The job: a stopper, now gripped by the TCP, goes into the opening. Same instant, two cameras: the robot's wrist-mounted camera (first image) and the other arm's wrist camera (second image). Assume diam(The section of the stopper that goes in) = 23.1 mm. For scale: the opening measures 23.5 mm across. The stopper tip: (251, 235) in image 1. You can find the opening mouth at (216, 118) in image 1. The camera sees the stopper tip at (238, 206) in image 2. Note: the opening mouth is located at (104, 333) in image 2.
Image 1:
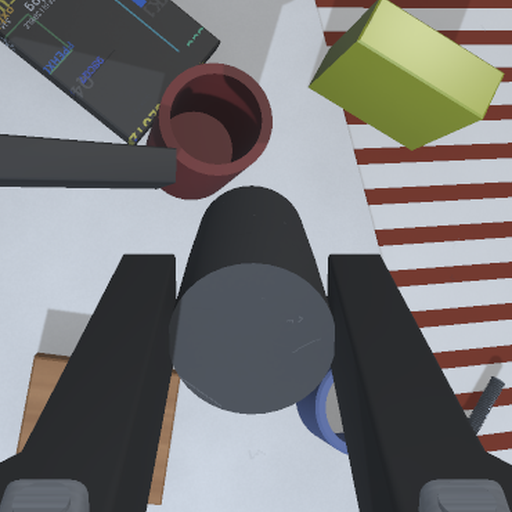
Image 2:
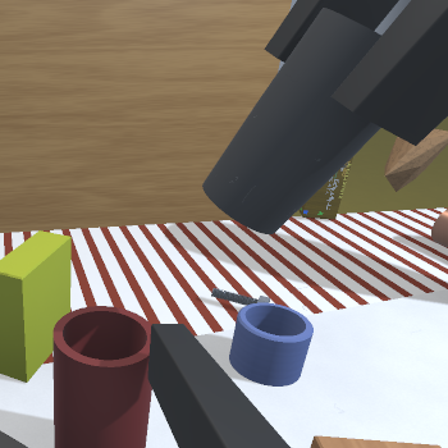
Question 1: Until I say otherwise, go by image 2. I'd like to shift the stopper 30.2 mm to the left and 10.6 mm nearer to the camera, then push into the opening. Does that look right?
No. Tilt the stopper's upper end 28° to the left and 3° further from the camera, pivoting on its lower end. Then make that move, and push it straight in.
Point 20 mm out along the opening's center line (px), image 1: (230, 99)
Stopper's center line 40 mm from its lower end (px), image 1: (251, 334)
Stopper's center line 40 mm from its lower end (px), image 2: (369, 48)
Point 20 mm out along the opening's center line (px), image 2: (107, 270)
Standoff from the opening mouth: 36.3 mm
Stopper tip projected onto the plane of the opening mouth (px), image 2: (216, 327)
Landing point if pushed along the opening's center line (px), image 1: (220, 246)
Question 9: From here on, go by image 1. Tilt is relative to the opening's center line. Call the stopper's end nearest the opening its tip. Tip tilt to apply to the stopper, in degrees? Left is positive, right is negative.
+10°
